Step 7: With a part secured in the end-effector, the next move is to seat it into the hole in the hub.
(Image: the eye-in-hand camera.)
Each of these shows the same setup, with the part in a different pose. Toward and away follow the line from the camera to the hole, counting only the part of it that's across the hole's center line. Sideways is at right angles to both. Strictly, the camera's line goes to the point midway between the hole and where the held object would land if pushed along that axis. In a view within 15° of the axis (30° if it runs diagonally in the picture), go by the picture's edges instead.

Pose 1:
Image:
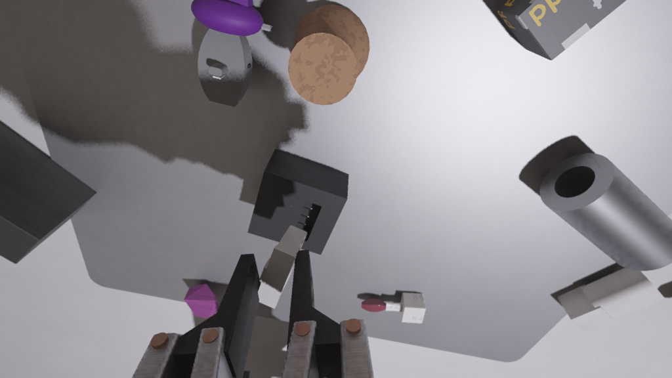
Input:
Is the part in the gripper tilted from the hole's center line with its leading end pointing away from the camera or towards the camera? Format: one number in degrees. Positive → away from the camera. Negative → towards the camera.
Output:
10

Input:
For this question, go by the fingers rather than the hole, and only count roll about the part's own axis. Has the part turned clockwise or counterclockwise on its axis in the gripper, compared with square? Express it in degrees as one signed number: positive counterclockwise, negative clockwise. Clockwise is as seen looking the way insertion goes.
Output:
-25

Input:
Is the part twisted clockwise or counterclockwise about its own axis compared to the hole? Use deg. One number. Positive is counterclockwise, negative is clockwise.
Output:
0

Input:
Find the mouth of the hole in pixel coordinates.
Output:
(306, 222)

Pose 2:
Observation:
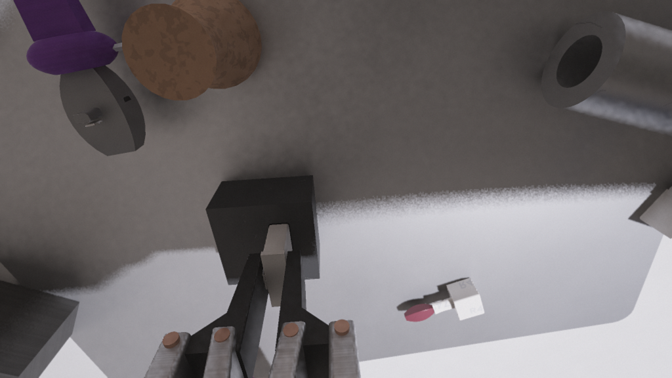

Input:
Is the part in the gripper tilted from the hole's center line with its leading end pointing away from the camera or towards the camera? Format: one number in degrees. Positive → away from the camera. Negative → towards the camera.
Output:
0

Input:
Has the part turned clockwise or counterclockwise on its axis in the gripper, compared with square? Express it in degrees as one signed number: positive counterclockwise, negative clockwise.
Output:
0

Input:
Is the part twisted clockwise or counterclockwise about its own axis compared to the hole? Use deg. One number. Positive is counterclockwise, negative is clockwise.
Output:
0

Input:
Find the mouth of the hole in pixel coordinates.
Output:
(282, 247)

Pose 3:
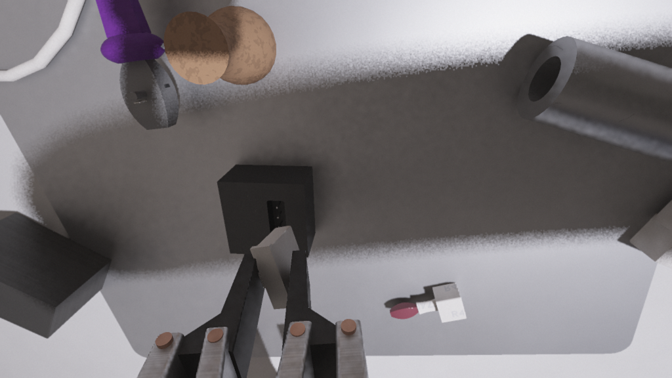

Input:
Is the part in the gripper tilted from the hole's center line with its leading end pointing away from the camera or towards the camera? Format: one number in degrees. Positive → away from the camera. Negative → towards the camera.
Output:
1

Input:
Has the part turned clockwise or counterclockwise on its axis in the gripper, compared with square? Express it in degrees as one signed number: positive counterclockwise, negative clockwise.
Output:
14

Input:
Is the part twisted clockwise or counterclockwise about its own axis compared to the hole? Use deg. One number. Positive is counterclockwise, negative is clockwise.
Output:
18

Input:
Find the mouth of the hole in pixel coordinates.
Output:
(277, 224)

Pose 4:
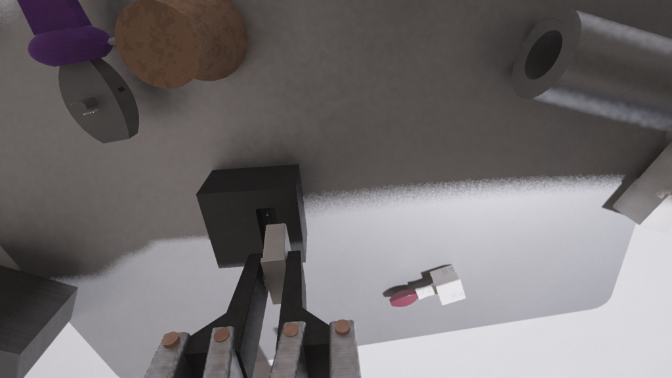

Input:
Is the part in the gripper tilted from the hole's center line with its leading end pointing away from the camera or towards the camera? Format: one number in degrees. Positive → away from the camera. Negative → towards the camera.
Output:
-8

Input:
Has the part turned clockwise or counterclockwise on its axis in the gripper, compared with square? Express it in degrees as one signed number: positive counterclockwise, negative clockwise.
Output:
0

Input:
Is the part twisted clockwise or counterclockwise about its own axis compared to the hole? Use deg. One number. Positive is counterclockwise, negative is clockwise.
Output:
0

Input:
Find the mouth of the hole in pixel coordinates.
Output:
(269, 232)

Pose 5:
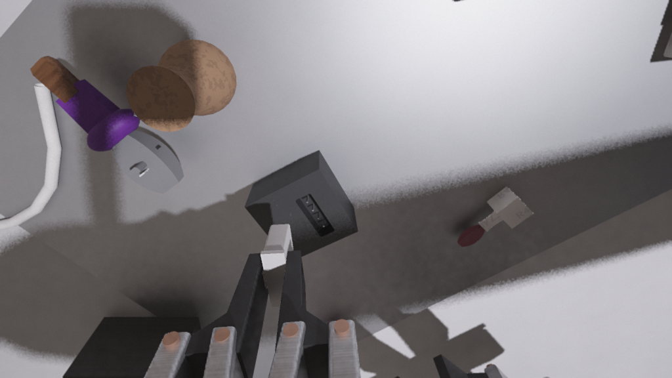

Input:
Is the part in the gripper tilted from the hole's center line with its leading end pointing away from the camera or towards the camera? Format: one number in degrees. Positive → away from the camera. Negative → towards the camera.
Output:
1

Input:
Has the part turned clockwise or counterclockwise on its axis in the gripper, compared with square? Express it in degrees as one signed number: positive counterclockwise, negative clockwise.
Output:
0

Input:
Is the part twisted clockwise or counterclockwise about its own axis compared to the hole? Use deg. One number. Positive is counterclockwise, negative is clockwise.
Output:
-25

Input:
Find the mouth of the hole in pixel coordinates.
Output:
(315, 216)

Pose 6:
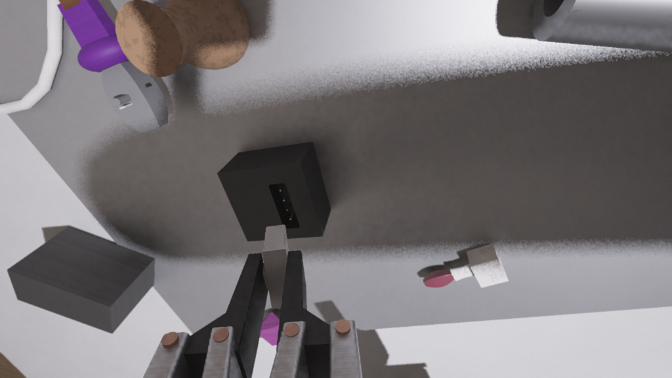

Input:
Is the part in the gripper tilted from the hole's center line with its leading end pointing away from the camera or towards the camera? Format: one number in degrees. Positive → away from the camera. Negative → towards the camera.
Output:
16

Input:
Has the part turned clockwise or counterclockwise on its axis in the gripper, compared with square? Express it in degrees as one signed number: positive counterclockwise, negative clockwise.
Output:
0

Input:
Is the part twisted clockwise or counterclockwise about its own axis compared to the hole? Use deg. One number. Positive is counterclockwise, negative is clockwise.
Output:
-9

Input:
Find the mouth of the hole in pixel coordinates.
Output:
(284, 207)

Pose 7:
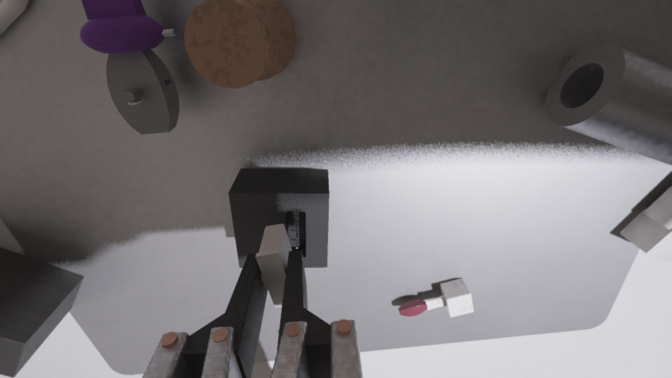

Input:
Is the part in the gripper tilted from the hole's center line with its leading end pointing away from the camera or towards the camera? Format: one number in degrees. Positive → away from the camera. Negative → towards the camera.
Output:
0

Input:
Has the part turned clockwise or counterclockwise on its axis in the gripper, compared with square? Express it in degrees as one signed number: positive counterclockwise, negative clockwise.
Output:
7

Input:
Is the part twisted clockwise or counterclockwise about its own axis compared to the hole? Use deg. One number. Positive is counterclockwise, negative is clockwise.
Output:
12

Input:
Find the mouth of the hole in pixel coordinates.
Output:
(296, 235)

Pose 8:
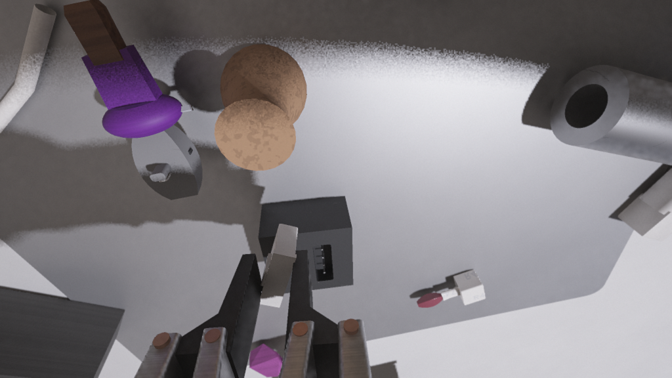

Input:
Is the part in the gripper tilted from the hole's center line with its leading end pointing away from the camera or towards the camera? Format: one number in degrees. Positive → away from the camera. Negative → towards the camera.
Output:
7

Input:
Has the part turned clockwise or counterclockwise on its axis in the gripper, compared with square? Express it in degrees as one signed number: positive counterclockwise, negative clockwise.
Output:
-21

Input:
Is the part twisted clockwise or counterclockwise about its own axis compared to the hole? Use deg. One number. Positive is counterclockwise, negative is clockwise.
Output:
-21

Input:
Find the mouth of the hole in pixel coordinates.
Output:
(323, 263)
